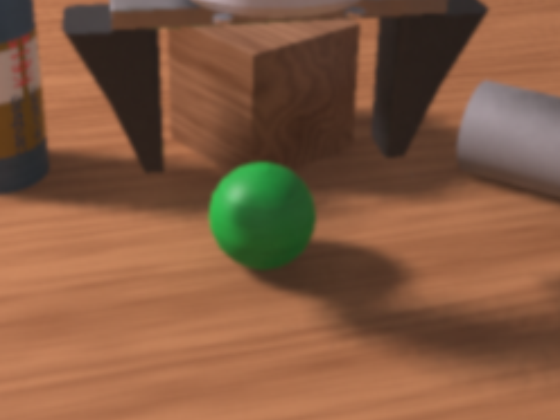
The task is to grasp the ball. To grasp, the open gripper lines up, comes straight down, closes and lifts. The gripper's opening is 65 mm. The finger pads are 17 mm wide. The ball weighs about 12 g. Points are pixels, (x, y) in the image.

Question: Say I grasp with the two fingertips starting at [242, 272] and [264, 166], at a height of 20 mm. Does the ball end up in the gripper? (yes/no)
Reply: yes
